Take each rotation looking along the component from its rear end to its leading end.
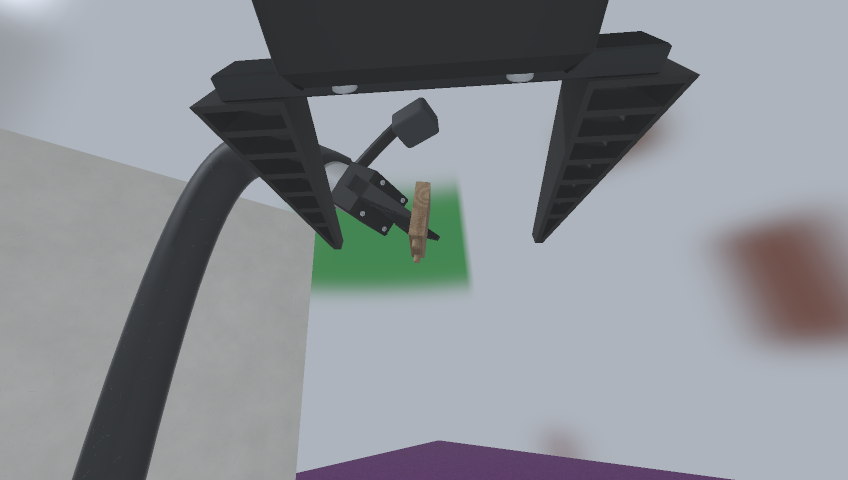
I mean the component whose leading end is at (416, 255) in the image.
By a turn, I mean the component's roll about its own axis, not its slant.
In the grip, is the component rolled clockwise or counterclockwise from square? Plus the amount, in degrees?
29.7 degrees counterclockwise
